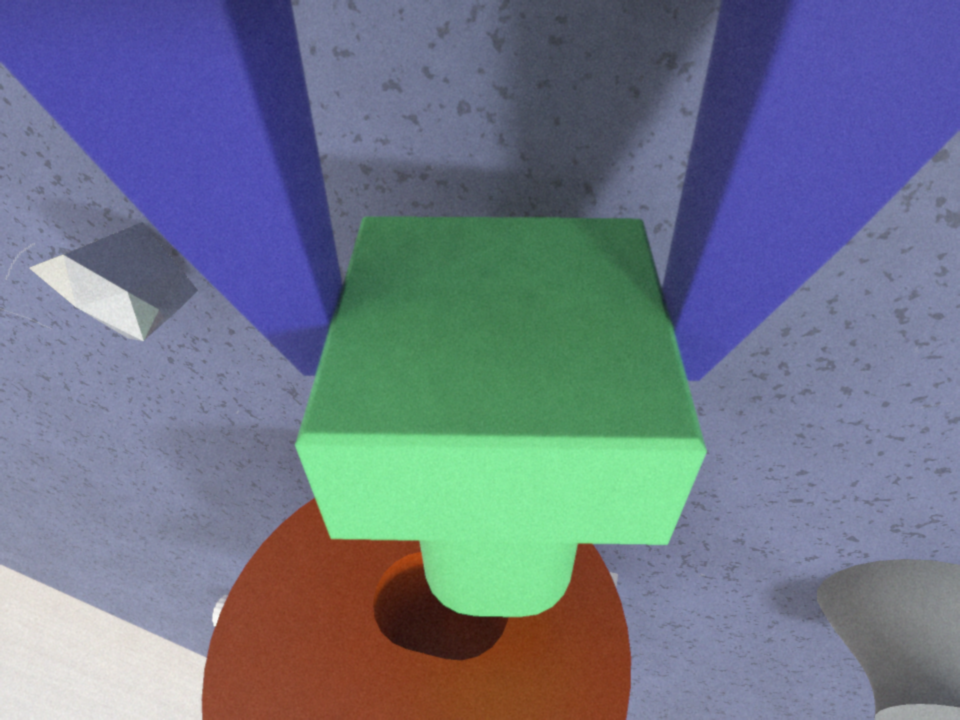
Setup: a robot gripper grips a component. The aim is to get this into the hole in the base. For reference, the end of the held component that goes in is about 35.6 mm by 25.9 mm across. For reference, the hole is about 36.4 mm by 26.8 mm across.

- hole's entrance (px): (441, 602)
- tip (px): (498, 562)
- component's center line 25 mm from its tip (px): (498, 508)
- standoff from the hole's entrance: 19.6 mm
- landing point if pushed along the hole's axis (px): (497, 596)
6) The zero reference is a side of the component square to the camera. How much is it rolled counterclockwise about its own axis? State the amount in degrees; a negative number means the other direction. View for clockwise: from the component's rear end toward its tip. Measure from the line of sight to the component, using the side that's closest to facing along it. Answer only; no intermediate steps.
0.0
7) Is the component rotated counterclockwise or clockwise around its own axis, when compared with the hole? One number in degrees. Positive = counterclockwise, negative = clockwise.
12.2
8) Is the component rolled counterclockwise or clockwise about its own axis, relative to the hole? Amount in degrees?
12.2 degrees counterclockwise
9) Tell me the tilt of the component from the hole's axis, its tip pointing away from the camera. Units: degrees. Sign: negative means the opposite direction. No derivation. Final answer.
0.1
